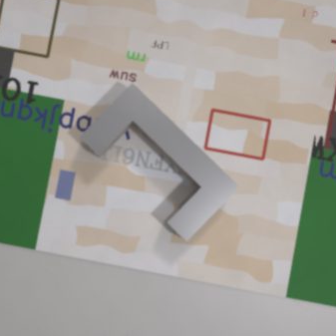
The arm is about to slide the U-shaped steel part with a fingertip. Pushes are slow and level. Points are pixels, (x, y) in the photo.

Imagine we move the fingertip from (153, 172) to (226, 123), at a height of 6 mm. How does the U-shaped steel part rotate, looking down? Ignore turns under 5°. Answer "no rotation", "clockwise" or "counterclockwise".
counterclockwise
